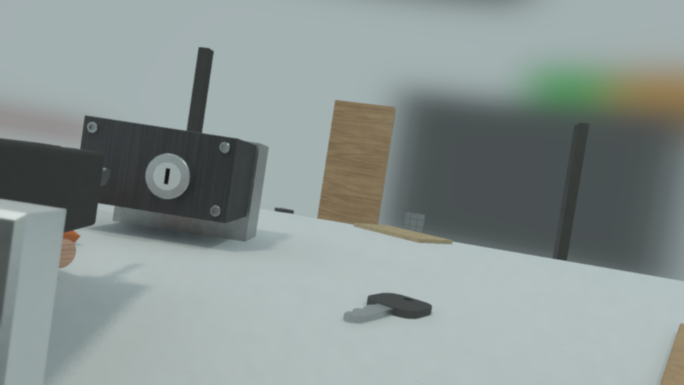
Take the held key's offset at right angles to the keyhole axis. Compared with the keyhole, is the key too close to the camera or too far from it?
Too close
